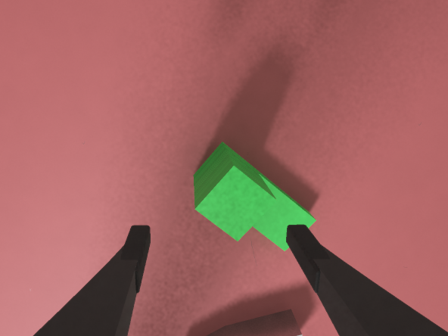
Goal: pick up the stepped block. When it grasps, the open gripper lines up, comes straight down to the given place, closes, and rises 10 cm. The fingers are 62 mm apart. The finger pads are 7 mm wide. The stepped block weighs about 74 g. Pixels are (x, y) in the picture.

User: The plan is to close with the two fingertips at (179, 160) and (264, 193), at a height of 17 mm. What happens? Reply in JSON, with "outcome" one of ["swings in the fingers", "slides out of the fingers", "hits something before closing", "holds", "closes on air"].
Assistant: {"outcome": "holds"}
